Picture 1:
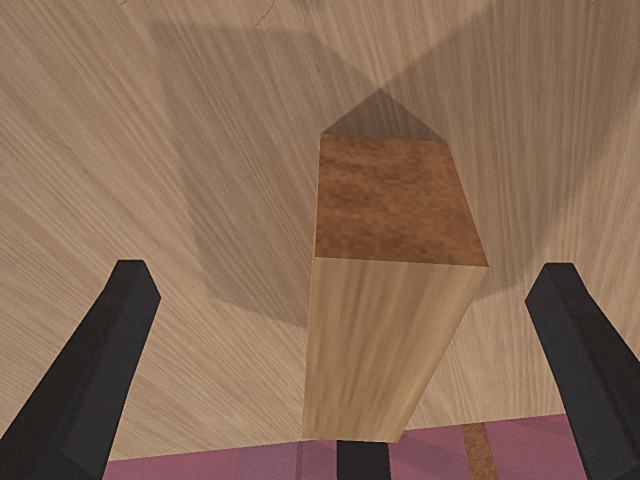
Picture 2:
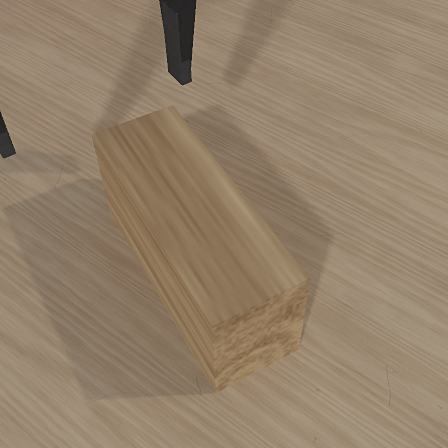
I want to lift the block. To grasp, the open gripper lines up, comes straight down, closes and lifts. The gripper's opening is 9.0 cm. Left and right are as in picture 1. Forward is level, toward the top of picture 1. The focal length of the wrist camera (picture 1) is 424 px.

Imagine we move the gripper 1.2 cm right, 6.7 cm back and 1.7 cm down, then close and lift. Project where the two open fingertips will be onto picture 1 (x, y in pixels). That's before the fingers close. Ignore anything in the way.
[246, 357] and [486, 360]

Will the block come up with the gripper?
Yes

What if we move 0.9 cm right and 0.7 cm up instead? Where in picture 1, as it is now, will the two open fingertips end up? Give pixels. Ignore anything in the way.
[184, 303] and [584, 307]

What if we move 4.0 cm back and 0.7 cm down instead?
[196, 341] and [479, 344]
